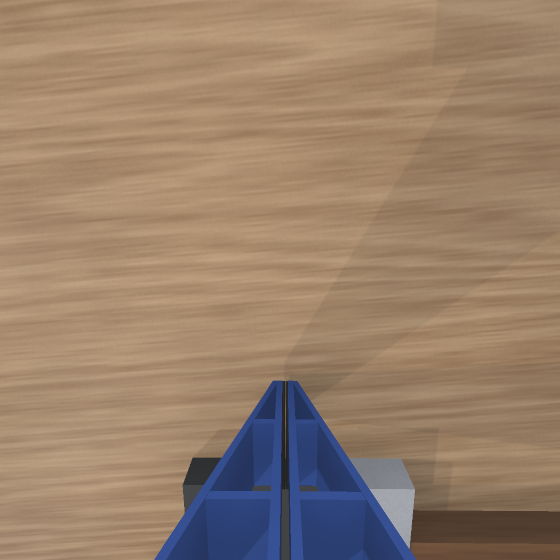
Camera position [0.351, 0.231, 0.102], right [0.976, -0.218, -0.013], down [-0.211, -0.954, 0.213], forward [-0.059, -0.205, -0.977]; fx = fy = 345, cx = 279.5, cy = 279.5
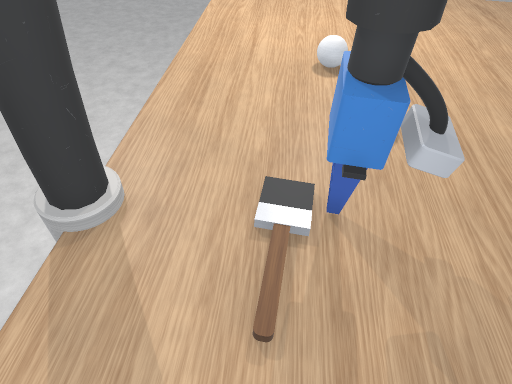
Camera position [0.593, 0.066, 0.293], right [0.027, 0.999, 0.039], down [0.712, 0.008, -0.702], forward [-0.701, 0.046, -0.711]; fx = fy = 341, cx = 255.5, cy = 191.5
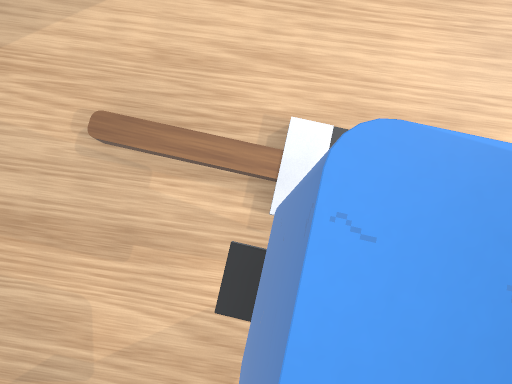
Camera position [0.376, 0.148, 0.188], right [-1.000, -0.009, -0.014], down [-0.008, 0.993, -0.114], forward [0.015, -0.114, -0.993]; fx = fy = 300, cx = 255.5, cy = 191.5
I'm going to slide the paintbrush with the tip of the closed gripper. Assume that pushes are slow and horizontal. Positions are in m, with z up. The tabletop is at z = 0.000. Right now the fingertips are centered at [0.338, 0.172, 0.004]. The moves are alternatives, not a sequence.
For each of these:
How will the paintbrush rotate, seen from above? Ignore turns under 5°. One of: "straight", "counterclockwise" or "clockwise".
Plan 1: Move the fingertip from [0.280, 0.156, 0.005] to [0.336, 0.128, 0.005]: straight
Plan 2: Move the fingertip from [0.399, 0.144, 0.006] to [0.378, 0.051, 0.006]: clockwise
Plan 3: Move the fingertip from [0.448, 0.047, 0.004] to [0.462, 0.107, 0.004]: counterclockwise
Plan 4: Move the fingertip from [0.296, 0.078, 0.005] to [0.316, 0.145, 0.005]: clockwise
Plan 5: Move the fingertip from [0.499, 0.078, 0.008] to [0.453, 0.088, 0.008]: straight
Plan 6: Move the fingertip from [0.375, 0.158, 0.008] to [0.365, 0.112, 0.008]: straight
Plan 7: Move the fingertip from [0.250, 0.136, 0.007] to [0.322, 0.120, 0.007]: straight
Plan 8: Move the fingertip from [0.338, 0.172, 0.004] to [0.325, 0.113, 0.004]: counterclockwise
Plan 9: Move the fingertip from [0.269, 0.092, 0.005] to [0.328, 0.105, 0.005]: straight
